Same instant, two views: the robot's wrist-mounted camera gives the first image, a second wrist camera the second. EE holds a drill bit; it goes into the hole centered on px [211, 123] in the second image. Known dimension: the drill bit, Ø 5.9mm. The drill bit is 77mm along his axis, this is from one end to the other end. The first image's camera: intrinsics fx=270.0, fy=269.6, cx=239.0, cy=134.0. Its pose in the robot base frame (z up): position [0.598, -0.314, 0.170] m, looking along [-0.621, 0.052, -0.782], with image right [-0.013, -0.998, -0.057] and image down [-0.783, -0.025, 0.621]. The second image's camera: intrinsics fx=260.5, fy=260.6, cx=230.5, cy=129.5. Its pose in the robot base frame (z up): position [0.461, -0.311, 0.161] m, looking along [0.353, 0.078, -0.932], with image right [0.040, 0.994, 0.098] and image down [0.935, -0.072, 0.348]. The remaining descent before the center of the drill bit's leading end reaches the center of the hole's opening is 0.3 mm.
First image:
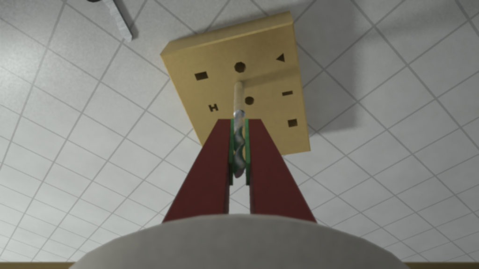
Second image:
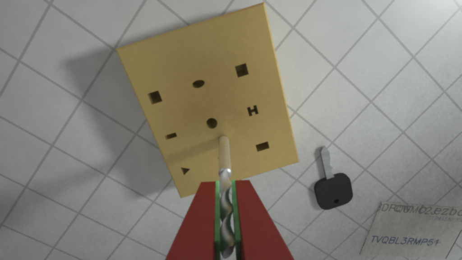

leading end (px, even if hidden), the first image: (239, 85)
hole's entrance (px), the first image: (249, 100)
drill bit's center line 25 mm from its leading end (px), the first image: (239, 105)
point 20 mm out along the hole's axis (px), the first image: (248, 118)
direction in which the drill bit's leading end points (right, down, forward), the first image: [0.00, -0.57, 0.82]
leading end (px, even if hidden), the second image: (223, 140)
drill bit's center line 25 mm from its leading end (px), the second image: (224, 163)
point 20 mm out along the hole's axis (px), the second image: (212, 136)
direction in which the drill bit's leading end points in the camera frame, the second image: [-0.04, -0.41, 0.91]
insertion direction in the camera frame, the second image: [-0.10, -0.35, 0.93]
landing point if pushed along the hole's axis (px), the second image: (223, 140)
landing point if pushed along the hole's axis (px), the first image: (239, 85)

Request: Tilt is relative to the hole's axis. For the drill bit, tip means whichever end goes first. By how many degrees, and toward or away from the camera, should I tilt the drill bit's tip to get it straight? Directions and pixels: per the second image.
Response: 3 degrees, away from the camera.

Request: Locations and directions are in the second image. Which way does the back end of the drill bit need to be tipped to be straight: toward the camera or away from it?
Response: The back end needs to be tipped toward the camera.

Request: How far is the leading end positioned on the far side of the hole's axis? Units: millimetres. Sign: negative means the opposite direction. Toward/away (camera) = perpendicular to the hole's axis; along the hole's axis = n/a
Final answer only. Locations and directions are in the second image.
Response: 11

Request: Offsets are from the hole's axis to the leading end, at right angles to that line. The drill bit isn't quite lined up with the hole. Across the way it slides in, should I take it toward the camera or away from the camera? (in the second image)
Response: toward

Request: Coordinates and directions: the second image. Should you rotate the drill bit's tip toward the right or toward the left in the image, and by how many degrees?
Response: Toward the left, 4°

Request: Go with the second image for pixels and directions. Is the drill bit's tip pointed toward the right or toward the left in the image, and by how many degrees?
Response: Toward the right, 4°

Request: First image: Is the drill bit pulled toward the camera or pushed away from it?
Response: pulled

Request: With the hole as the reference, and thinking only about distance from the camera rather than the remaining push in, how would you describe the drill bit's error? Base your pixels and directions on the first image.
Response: Closer to the camera than the target
